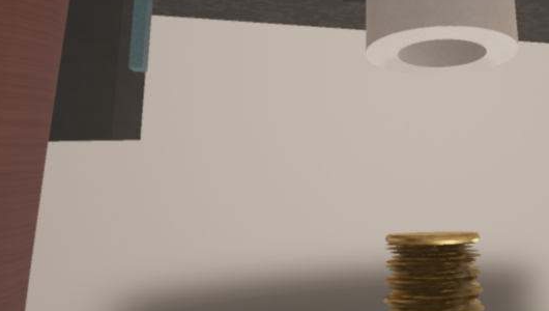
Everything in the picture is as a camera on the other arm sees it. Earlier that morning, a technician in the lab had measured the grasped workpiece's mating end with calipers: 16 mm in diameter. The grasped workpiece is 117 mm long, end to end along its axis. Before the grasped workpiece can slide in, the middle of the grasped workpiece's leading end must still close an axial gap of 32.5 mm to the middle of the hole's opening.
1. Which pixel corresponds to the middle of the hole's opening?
(442, 54)

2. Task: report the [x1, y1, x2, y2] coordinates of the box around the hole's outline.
[397, 39, 486, 67]

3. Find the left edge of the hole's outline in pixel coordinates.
(397, 56)

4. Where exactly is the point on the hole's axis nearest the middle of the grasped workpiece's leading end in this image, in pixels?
(449, 230)

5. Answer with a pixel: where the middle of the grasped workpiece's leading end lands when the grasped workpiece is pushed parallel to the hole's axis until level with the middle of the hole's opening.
(426, 46)

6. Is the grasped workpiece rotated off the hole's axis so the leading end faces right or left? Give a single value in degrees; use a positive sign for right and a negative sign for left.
1

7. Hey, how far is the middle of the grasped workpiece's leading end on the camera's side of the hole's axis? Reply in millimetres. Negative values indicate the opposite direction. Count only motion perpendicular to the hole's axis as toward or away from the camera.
5.2

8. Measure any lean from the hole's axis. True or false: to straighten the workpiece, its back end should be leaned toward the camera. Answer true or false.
false

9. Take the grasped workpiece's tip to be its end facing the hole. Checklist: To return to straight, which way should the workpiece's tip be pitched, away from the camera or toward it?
The tip should be pitched 2° toward the camera.
